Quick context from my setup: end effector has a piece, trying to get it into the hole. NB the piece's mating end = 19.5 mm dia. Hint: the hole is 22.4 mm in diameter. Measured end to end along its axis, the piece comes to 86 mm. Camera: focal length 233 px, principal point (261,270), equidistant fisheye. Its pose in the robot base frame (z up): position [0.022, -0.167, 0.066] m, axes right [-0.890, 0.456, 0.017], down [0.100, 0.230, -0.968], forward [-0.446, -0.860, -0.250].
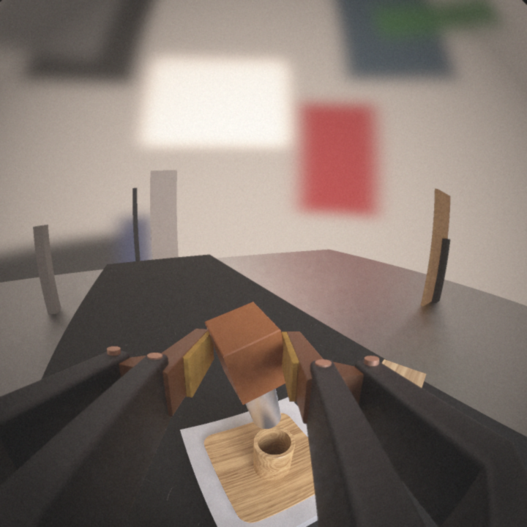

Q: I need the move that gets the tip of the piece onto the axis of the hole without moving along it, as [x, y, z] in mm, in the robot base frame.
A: [2.1, 15.5, 0.0]

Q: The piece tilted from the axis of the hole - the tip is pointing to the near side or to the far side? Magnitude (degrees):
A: Far side, 14.0°

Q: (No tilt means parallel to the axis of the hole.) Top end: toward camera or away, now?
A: toward

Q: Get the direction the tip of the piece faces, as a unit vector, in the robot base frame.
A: [-0.25, -0.13, -0.96]

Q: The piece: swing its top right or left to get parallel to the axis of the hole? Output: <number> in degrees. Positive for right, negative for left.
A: 8.3

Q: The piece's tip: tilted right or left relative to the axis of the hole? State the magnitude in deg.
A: Right, 8.3°

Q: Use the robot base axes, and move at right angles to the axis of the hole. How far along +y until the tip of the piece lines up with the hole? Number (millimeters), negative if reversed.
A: 15.5

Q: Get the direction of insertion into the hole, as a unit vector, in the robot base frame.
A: [0.00, 0.00, -1.00]

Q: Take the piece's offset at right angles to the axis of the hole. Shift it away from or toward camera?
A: Toward

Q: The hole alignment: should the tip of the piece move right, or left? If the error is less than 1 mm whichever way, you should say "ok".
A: Right

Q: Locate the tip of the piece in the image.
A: (266,416)

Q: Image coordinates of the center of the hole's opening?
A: (274,441)

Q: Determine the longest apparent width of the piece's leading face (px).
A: 29 px

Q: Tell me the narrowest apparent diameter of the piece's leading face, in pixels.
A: 24 px

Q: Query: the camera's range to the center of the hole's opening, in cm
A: 16.8 cm

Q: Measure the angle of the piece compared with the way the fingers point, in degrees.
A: 61.9°

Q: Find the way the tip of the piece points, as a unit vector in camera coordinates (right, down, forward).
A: [0.15, 0.88, 0.46]

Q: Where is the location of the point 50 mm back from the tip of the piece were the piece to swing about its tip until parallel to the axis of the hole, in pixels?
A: (269,360)

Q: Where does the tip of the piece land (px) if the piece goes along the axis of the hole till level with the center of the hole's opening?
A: (266,425)
